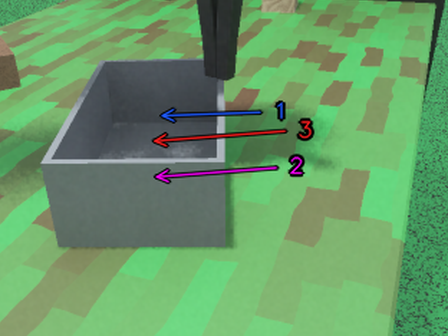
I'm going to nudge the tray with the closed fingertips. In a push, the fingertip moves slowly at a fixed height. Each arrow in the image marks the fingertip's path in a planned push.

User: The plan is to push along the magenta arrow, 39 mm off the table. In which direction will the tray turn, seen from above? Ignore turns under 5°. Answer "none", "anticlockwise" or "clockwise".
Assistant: clockwise
